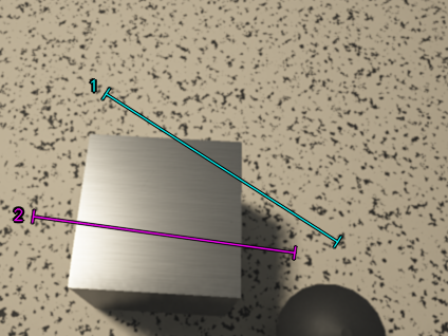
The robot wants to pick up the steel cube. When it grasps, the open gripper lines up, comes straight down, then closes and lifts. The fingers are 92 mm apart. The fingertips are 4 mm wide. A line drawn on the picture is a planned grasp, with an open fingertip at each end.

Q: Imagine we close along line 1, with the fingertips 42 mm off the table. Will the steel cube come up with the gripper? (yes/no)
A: no
